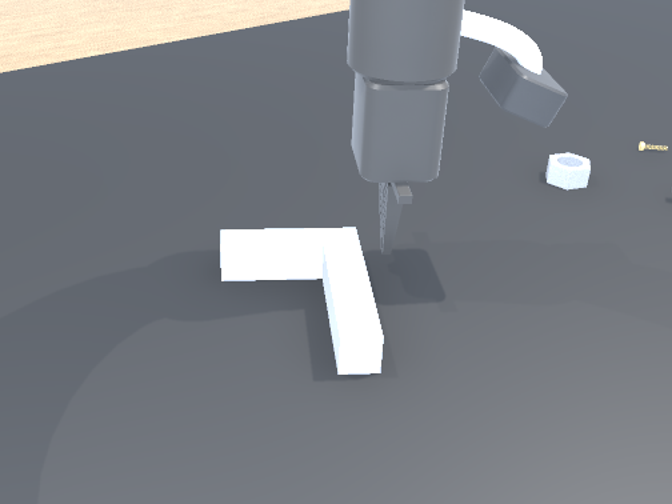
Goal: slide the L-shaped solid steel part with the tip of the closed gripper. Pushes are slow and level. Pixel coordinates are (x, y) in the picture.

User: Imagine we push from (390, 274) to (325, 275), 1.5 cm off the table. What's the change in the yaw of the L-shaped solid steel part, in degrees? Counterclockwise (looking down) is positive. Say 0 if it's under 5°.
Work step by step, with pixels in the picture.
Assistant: In the picture, it goes mostly left.
The center of mass is at (319, 279).
The push's line passes through the center of mass.
Pushing left, through the center of mass, slides it with almost no turn.
Answer: 0
